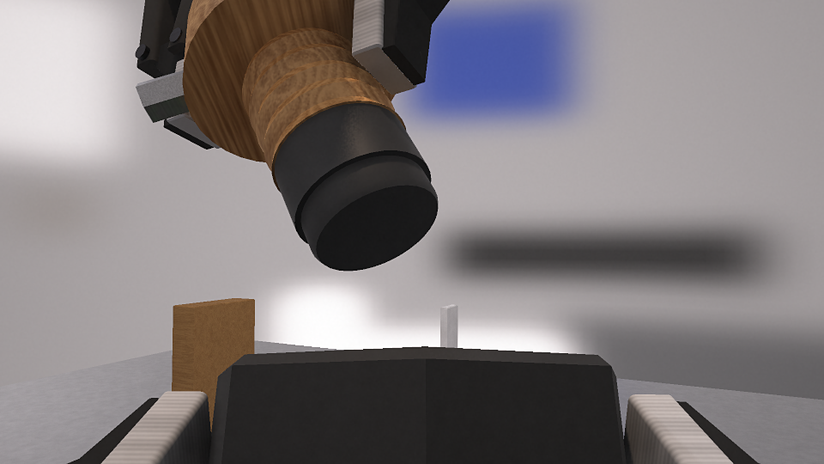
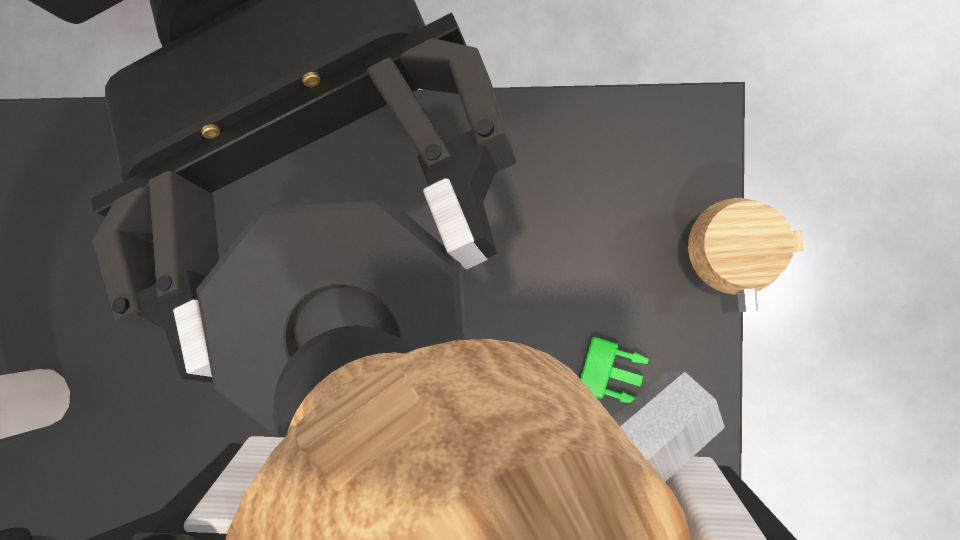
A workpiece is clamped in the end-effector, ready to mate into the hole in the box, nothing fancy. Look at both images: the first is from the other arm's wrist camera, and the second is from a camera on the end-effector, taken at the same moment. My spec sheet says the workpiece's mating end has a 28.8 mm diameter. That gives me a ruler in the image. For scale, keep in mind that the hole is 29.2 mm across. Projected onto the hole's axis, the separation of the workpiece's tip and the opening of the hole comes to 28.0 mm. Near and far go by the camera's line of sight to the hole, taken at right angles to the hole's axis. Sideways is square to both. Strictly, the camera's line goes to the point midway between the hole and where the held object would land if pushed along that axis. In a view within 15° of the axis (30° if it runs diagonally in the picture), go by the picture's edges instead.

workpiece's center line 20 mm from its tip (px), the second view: (374, 433)
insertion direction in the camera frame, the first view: [0.00, 0.95, -0.32]
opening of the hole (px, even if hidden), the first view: (408, 368)
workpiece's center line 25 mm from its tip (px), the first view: (338, 149)
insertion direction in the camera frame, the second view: [0.01, -0.23, 0.97]
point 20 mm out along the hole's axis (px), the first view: (409, 264)
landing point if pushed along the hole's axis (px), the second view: (370, 341)
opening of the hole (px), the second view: (342, 341)
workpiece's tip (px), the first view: (379, 231)
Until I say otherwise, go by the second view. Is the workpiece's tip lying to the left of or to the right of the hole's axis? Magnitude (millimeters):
6.0 mm right
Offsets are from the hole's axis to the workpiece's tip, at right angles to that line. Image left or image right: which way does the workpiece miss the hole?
Image right
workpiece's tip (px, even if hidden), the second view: (344, 389)
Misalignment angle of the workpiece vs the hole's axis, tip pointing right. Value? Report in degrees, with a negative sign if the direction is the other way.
-24.8
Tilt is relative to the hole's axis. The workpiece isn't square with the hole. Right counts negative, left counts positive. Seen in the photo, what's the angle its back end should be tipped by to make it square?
24.8°
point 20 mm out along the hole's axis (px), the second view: (321, 373)
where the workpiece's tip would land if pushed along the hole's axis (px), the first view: (376, 369)
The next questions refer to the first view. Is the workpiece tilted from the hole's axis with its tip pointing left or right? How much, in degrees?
24.0° right
